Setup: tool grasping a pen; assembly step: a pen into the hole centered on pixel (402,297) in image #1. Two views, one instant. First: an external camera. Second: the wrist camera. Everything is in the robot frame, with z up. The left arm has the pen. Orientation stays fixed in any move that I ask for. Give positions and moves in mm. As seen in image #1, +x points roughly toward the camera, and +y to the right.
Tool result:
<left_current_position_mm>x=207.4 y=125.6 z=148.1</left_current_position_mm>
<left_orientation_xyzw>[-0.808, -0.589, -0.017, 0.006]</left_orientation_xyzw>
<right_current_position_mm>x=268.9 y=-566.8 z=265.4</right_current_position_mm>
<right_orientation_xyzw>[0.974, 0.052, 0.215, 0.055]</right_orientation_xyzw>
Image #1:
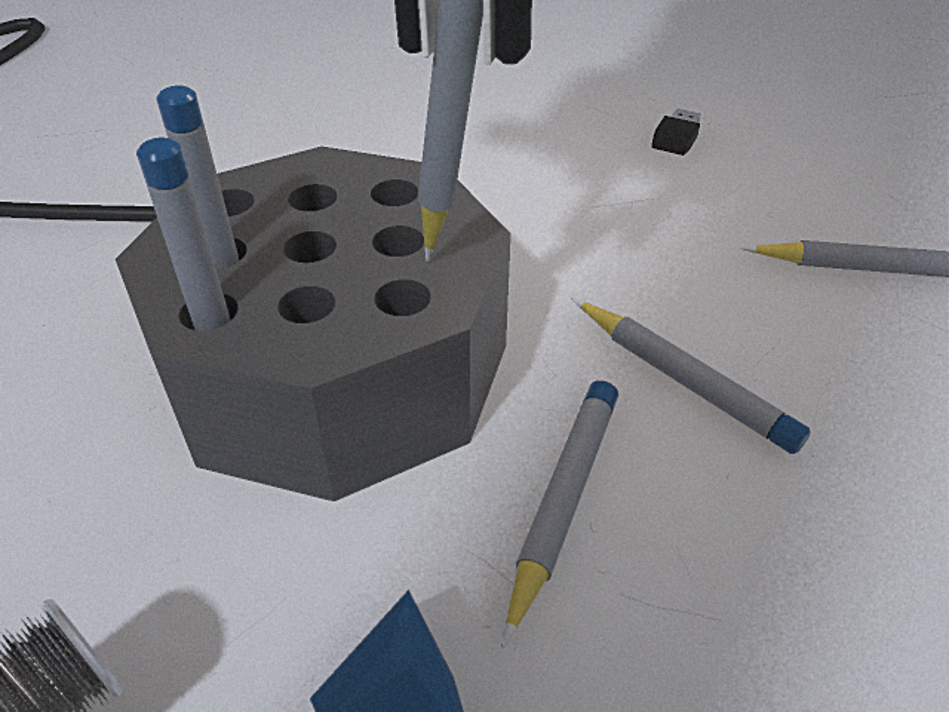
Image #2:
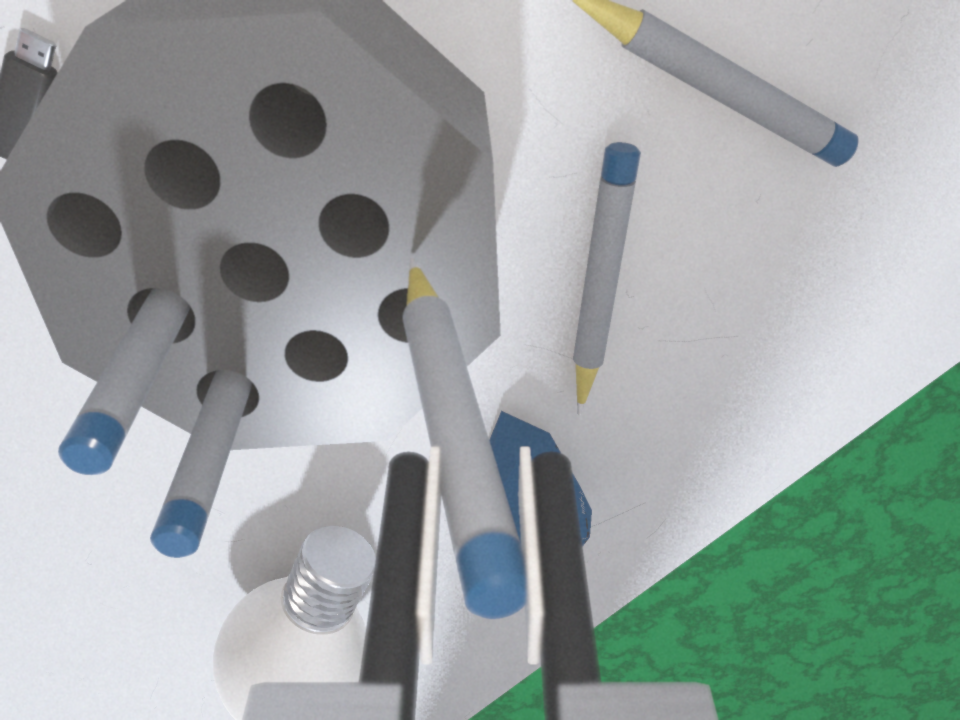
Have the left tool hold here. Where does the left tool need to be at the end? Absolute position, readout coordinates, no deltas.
x=207.4 y=125.6 z=148.1

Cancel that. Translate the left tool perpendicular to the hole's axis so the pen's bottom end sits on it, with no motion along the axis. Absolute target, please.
x=222.0 y=119.6 z=148.1
